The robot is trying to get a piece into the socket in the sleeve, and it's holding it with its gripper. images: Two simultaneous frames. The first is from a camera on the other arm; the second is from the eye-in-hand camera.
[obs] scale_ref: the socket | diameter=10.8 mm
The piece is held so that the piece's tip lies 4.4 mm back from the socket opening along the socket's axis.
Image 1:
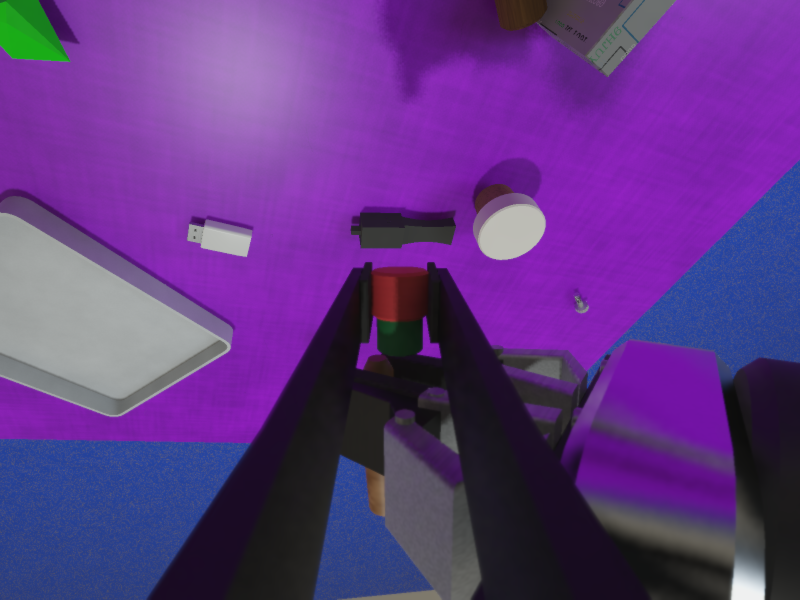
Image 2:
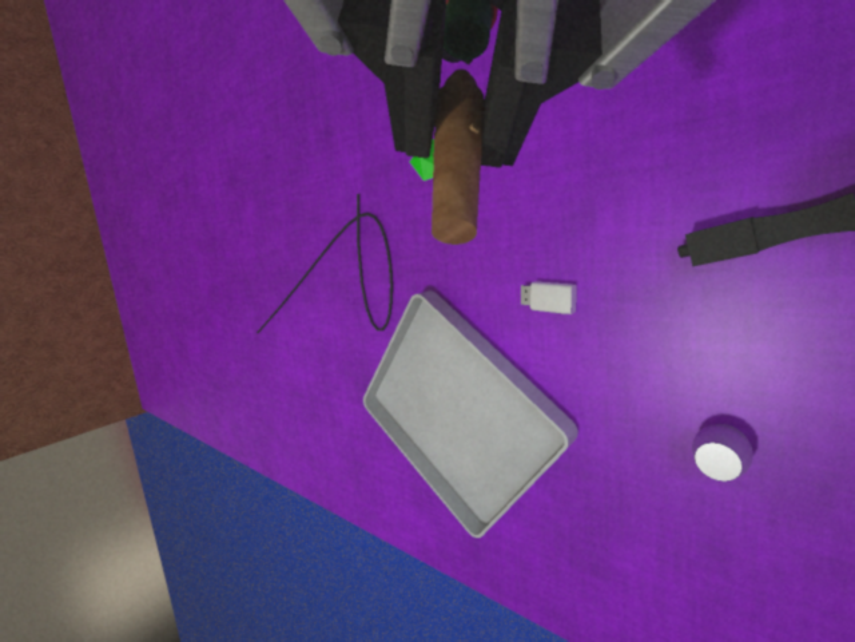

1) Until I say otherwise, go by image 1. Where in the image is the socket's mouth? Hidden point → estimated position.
[399, 349]
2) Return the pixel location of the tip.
[377, 357]
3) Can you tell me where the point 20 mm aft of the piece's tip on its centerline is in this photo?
[380, 415]
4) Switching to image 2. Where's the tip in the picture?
[461, 77]
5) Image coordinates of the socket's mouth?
[465, 39]
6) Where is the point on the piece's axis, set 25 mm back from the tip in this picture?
[458, 143]
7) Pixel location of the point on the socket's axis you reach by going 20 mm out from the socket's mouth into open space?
[458, 90]
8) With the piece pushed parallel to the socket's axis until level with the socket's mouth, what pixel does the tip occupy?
[462, 66]
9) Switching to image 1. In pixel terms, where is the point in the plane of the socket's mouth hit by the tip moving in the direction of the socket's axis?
[376, 344]
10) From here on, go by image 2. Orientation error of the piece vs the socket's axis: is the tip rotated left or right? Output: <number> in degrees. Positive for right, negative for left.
-4
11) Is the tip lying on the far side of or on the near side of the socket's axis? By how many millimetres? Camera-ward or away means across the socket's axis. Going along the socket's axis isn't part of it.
8.6 mm to the far side
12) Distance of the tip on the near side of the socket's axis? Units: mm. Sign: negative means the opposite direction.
-8.6
